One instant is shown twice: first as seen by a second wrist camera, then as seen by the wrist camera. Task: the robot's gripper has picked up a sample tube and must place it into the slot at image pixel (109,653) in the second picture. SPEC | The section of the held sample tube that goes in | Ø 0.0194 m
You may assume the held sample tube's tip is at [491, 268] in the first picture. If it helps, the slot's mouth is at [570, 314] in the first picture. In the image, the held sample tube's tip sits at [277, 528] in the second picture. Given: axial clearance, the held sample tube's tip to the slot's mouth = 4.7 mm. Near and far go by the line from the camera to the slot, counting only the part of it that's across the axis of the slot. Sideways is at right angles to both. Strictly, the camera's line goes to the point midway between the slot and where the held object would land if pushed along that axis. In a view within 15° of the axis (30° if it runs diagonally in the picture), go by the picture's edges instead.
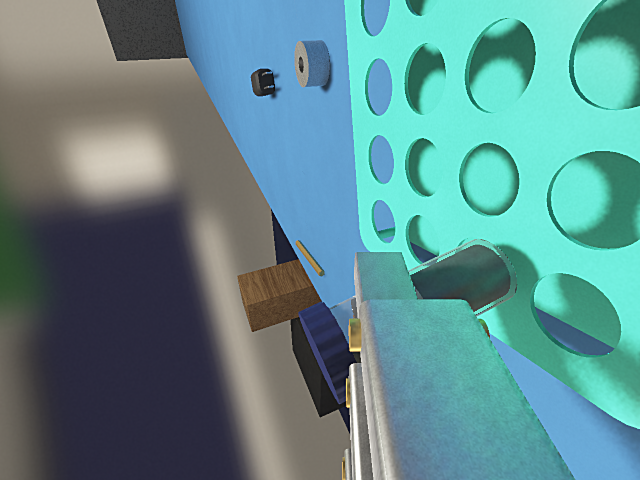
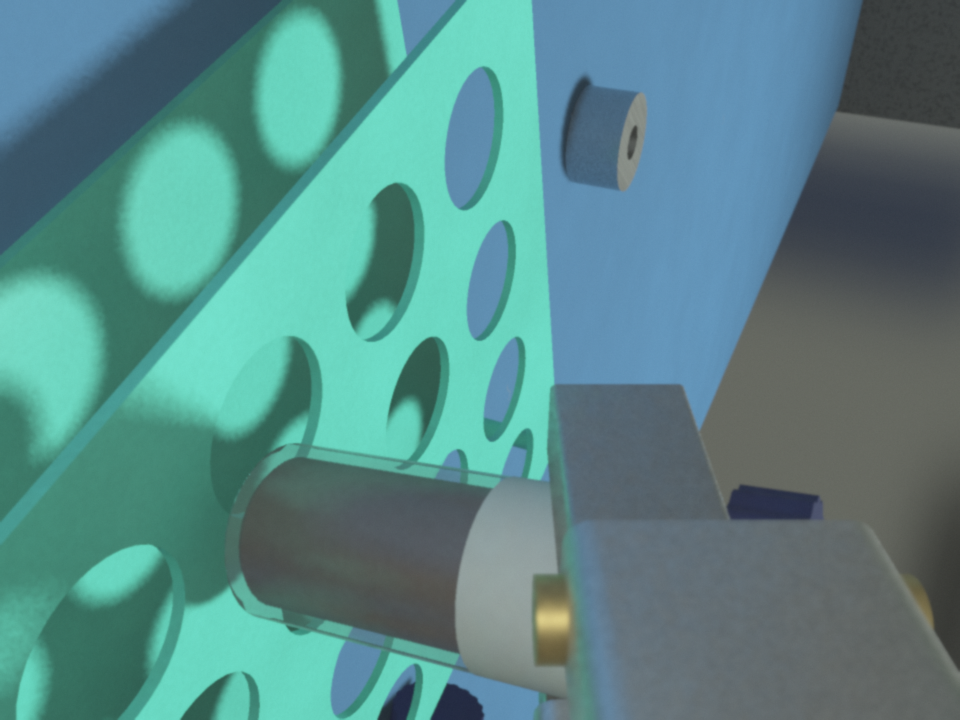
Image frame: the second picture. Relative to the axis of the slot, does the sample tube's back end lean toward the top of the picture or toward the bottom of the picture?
up
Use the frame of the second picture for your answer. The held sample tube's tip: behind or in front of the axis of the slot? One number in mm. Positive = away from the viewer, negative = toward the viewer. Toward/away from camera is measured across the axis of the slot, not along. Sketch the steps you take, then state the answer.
The second picture: leading end at [277, 528], slot at [109, 653]
The first picture: leading end at [491, 268], slot at [570, 314]
Let g be the gap along the axis, d the offset away from the second picture's camera, and s the offset downward in the second picture
s ≈ -17.4 mm
In the second picture it looks 9.5 mm out along the axis: 0.83 g + 0.55 d + 0.06 s = 9.5
In the first picture it looks 8.9 mm out along the axis: 0.66 g - 0.42 d - 0.62 s = 8.9
Solving: g = 4.8 mm, d = 12.0 mm
Answer: +12.0
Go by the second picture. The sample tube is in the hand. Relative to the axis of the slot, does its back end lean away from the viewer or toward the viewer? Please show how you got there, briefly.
If it were straight, the sample tube would be seen about 62° from end-on
It's seen about 54° from end-on
Its back end leans 62 - 54 = 8° toward the viewer, so its leading end points away from the viewer
Answer: toward
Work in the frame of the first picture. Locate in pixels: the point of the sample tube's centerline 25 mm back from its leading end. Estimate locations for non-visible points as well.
[420, 304]
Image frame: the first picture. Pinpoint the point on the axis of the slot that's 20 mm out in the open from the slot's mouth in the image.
[512, 341]
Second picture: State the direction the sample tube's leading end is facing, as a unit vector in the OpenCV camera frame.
[-0.90, -0.09, 0.44]
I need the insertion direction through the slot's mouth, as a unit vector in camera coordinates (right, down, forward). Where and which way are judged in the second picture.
[-0.91, -0.24, 0.34]
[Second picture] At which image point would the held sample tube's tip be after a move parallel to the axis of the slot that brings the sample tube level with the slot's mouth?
[242, 516]
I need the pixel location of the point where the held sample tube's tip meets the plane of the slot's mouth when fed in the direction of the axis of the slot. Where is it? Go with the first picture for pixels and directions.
[503, 263]
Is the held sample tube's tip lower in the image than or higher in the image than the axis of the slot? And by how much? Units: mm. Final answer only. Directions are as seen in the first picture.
18.4 mm higher
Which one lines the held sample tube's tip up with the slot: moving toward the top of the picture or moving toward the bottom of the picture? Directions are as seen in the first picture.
down
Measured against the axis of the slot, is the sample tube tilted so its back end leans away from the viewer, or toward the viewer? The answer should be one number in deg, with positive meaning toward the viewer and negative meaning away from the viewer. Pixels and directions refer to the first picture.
-9
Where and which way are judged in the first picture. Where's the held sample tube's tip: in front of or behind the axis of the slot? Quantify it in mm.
10.3 mm behind
